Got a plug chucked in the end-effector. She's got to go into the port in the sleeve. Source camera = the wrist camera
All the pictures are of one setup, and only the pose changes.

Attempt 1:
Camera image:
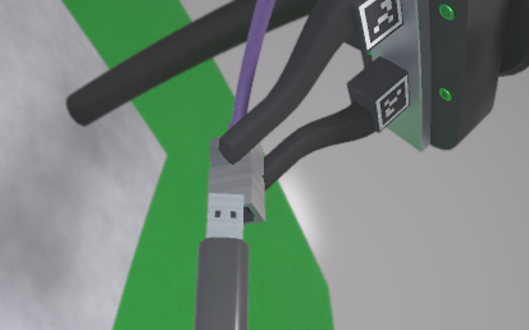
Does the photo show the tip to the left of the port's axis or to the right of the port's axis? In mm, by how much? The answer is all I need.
left, 2.7 mm
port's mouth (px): (236, 216)
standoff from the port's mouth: 0.3 mm

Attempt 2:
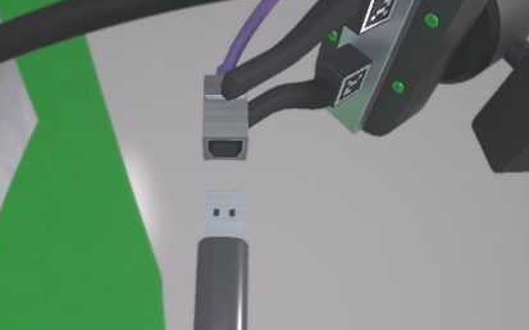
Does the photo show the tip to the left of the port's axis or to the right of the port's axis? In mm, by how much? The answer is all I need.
left, 0.1 mm
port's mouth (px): (225, 148)
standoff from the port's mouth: 17.8 mm

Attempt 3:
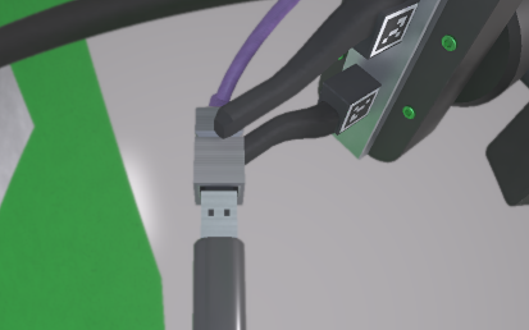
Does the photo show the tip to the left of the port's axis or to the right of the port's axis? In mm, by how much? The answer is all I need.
0.0 mm
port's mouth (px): (219, 194)
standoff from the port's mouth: 0.9 mm

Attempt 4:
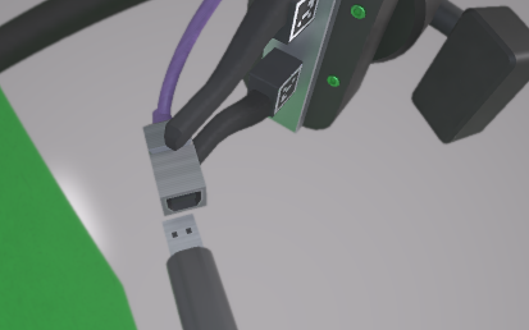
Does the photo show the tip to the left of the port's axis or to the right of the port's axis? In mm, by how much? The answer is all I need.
left, 2.8 mm
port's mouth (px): (184, 201)
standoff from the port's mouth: 5.1 mm
